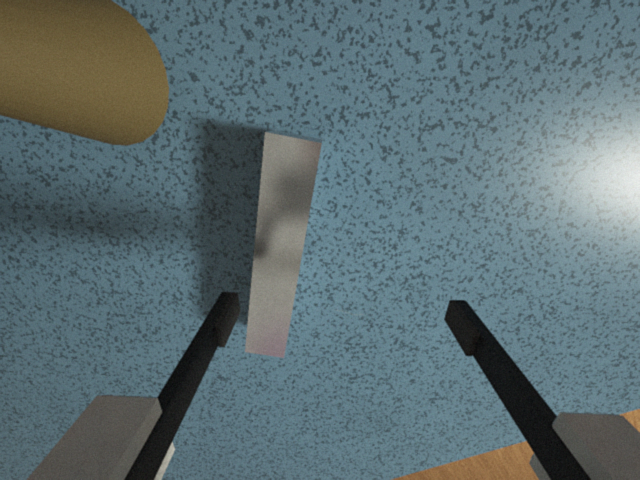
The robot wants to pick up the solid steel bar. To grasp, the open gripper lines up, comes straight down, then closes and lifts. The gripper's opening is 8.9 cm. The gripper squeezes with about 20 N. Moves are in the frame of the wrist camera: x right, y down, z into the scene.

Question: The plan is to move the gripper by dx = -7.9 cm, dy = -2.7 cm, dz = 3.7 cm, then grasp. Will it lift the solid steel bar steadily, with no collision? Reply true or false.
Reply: false

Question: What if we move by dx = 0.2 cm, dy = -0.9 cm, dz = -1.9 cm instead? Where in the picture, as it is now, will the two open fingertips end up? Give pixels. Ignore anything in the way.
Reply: [228, 290] and [476, 298]

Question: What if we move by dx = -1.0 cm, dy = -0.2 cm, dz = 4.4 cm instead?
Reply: [245, 281] and [394, 286]

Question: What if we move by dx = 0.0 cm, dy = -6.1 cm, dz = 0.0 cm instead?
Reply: [239, 159] and [446, 166]

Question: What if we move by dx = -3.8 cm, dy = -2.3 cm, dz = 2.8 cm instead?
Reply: [185, 247] and [350, 252]

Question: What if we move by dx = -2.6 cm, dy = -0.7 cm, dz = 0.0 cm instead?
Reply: [180, 286] and [386, 294]

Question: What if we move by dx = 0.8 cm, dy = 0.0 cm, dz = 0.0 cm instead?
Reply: [257, 302] and [463, 309]

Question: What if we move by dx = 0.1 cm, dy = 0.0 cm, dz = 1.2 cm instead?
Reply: [249, 296] and [436, 302]
